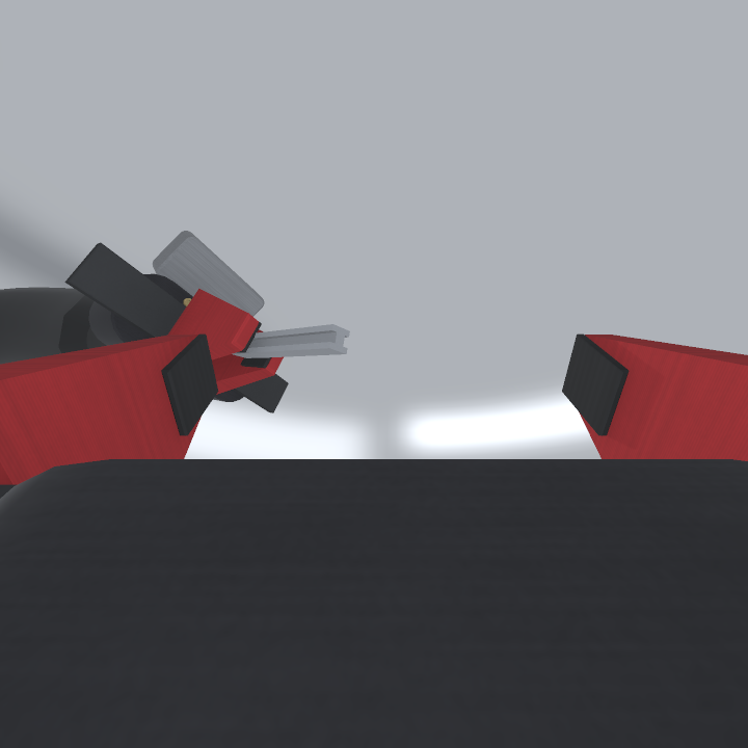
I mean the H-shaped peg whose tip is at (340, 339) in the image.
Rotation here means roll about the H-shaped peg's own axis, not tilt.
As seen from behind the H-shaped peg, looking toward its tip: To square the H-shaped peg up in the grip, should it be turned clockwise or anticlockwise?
anticlockwise
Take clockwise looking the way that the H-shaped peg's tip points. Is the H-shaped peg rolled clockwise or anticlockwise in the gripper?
clockwise
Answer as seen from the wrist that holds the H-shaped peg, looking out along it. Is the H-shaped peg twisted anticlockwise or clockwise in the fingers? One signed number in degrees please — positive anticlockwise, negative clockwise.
-19
